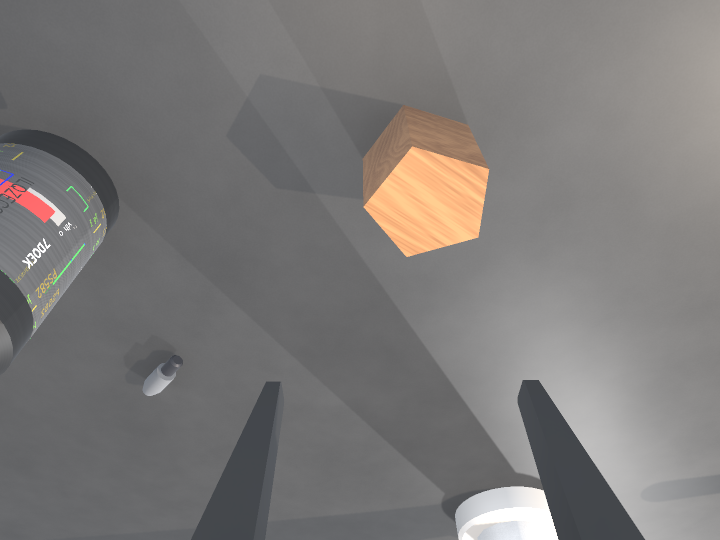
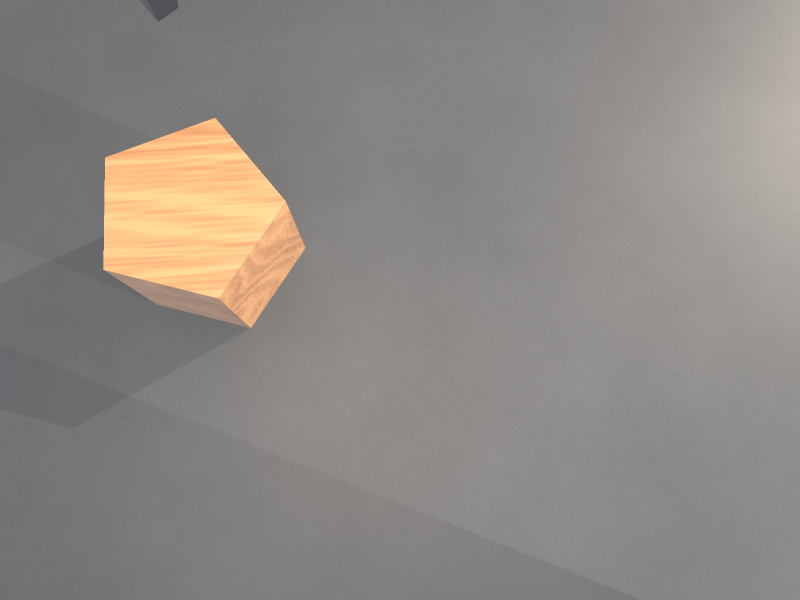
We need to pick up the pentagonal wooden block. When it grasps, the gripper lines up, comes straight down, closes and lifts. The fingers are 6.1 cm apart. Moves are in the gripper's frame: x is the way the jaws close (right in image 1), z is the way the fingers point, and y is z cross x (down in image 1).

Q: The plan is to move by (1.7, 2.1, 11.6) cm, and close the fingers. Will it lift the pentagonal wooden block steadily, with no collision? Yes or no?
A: No

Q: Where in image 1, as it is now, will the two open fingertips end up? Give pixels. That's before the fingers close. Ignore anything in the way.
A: (354, 221) and (482, 220)
